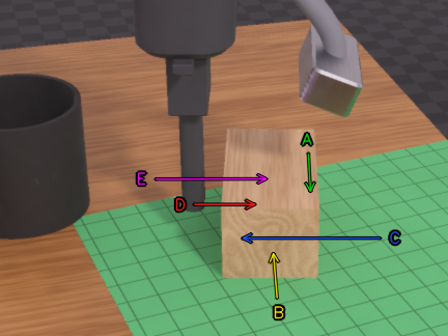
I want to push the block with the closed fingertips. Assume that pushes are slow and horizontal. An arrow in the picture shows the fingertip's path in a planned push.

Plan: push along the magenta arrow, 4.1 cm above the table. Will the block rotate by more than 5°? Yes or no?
No

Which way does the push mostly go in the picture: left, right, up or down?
right

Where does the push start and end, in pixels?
From (155, 179) to (266, 178)
